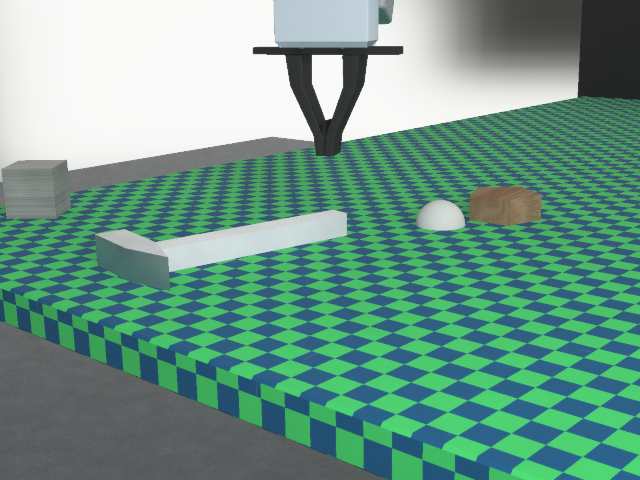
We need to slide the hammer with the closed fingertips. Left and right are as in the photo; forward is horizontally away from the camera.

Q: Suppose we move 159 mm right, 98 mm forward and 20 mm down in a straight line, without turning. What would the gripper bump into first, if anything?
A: Nothing
